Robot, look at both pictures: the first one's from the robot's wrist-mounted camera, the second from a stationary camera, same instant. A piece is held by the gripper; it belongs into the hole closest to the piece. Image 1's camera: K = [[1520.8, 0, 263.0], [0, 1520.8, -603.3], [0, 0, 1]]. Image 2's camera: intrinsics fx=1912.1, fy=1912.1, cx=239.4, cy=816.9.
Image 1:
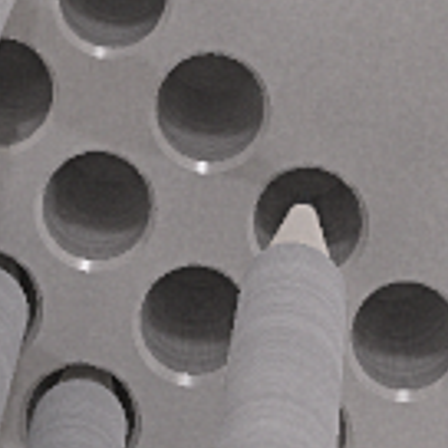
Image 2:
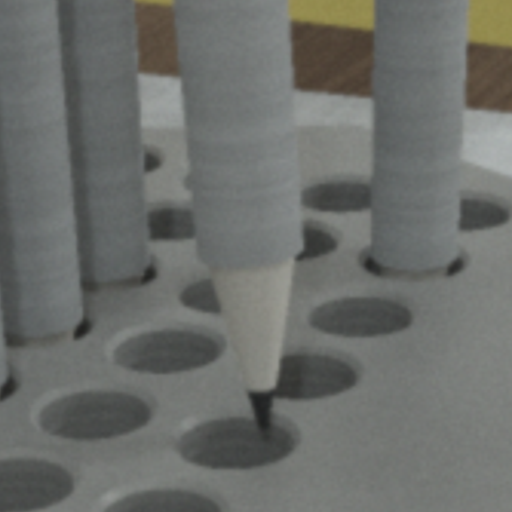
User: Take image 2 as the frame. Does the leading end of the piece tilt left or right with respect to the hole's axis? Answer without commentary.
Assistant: Right
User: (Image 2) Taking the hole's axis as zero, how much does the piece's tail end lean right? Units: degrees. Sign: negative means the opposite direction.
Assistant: -3
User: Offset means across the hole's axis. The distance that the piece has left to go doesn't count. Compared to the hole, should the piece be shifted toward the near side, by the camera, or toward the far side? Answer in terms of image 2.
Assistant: Toward the near side, 1.9 mm.
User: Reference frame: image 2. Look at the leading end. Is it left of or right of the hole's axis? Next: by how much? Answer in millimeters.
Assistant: 3.6 mm right
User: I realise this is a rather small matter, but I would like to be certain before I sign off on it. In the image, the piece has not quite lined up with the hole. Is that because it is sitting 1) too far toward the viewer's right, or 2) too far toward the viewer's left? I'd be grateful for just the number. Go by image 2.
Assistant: 1
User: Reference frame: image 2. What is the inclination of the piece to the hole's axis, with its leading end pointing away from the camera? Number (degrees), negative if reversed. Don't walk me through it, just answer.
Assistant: -4
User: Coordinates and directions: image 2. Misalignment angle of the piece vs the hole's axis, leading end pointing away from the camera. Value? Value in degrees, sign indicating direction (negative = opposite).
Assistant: -4
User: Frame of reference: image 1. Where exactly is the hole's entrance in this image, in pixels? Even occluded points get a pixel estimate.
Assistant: (307, 225)
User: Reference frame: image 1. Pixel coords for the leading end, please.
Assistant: (305, 195)
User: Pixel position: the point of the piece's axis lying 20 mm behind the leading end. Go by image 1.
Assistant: (295, 282)
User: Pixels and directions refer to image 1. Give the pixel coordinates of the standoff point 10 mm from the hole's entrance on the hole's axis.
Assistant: (310, 267)
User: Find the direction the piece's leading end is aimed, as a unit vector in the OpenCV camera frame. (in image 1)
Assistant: [0.09, 0.00, 1.00]
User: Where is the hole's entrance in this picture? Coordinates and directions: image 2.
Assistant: (235, 437)
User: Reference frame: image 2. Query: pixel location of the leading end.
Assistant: (263, 428)
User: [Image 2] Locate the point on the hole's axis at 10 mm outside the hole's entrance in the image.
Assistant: (232, 363)
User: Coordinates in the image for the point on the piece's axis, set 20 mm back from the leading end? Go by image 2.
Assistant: (251, 271)
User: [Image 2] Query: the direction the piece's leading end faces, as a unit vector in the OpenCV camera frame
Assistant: [0.08, 0.82, 0.56]
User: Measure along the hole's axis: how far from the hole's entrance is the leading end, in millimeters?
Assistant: 0.2 mm
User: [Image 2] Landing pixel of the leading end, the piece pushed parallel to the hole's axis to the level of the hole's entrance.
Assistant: (263, 429)
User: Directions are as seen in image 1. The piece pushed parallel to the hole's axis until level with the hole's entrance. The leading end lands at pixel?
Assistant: (305, 194)
